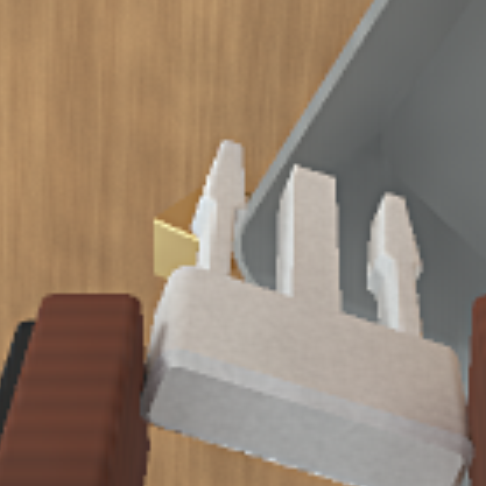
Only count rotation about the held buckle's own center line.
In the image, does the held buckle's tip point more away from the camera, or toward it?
away

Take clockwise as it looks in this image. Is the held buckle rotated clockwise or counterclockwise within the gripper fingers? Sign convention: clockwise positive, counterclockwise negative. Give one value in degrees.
20
